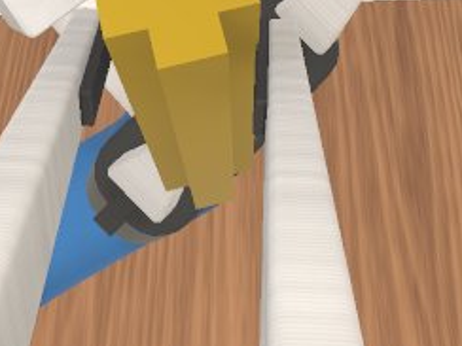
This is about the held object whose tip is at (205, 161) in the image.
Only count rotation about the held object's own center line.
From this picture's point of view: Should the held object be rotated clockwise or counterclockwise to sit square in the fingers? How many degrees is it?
17 degrees clockwise
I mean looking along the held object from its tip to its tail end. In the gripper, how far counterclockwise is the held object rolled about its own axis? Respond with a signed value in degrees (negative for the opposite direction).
-17
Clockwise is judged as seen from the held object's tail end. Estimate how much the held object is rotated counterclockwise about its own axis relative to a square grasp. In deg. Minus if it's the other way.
+17
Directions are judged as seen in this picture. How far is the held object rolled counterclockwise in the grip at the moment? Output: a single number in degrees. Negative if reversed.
+17
